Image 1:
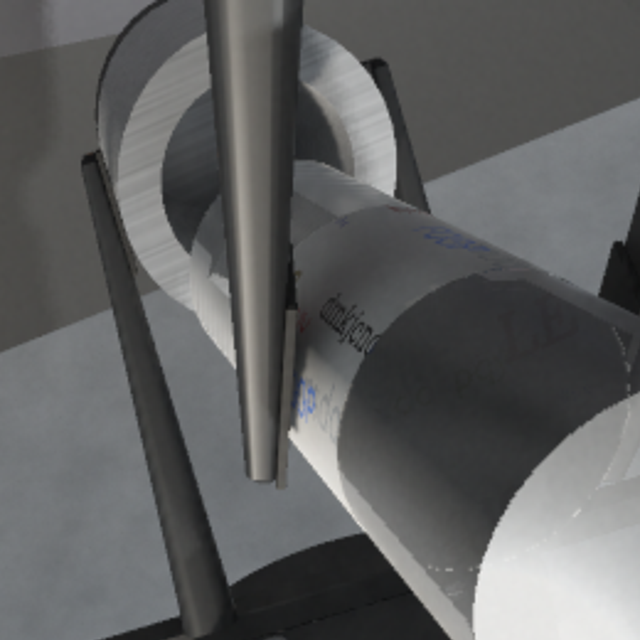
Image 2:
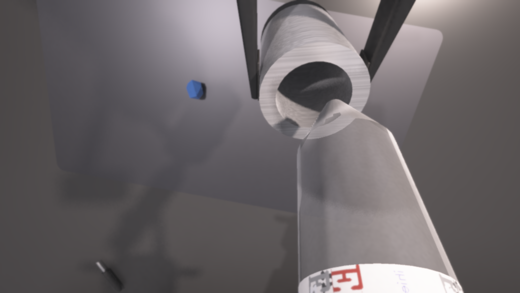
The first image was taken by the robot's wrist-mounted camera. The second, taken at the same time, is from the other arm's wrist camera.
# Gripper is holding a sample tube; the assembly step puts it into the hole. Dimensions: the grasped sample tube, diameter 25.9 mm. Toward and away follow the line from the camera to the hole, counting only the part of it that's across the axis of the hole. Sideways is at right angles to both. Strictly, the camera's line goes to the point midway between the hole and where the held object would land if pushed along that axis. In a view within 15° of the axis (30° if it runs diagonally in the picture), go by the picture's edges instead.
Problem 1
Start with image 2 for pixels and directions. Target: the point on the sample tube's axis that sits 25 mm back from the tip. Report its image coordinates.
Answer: [345, 160]
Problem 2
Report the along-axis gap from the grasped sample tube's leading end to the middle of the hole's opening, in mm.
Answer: 11.8 mm
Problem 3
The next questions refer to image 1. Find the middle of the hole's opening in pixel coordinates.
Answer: [258, 182]
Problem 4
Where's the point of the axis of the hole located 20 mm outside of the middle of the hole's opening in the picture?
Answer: [282, 212]
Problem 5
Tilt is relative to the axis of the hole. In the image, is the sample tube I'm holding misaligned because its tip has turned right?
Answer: No
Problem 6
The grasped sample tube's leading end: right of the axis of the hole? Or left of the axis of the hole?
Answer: Left
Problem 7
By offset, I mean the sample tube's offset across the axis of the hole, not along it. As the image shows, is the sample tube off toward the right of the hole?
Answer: No
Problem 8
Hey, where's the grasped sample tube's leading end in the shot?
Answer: [245, 235]
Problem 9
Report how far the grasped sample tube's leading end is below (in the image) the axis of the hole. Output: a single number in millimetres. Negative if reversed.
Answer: 4.7
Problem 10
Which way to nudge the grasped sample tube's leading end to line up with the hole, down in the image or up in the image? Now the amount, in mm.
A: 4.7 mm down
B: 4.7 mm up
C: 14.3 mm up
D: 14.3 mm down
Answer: B
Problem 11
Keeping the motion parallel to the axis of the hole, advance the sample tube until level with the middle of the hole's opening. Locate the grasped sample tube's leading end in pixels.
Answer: [233, 216]
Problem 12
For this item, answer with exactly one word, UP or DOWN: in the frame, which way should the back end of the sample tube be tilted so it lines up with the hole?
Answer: DOWN
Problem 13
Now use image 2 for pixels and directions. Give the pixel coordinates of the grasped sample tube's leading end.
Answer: [334, 107]
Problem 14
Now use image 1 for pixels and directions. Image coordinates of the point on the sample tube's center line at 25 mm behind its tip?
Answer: [291, 272]
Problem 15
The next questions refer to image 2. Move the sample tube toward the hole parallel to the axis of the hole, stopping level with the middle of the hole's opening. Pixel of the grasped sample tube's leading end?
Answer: [327, 89]
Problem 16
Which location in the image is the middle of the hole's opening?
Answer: [313, 97]
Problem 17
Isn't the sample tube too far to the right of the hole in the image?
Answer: Yes
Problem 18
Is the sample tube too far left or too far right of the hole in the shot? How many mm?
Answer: Right, 5.9 mm
